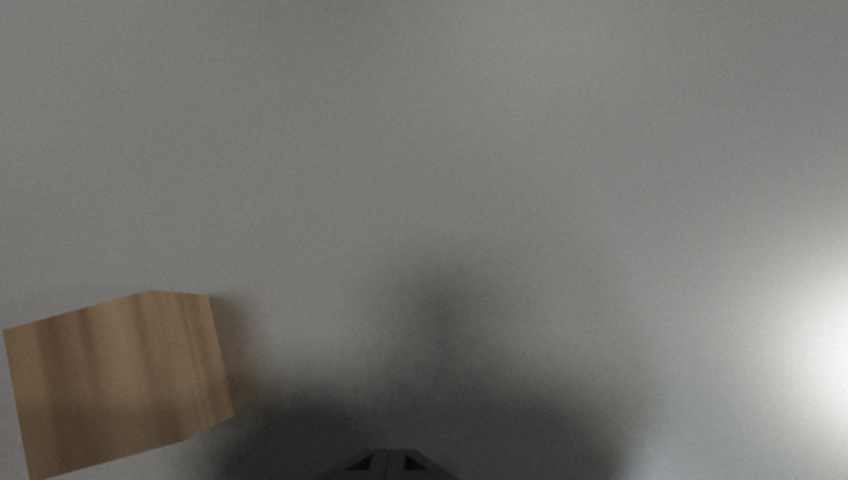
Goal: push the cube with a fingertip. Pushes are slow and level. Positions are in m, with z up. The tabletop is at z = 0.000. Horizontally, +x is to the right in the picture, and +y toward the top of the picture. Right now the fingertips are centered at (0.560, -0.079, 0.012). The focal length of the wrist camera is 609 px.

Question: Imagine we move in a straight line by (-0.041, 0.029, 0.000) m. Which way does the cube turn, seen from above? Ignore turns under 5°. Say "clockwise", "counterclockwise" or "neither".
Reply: counterclockwise

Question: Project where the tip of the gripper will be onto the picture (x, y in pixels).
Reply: (180, 302)

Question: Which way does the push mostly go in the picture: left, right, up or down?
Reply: left

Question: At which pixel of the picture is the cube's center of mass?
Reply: (129, 377)
